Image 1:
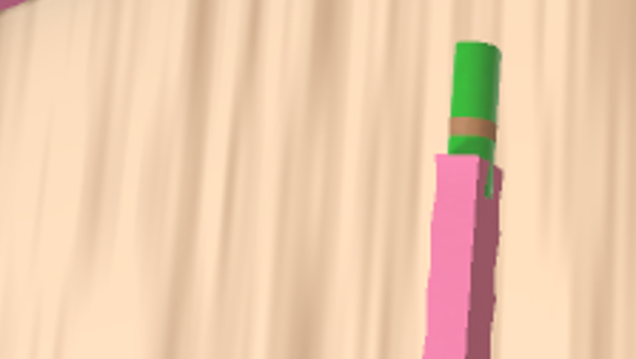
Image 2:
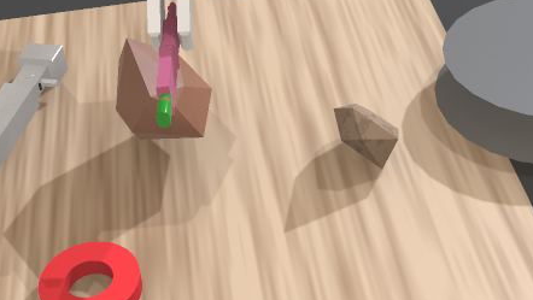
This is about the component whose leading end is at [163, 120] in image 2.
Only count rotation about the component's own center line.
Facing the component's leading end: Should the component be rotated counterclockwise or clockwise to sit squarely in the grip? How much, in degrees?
clockwise, 6°

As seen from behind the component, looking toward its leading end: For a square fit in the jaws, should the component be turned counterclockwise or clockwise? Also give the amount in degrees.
counterclockwise, 6°

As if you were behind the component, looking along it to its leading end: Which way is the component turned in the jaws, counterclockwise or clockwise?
clockwise

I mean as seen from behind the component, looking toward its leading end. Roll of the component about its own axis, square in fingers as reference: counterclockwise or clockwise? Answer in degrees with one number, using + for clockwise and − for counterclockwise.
+6
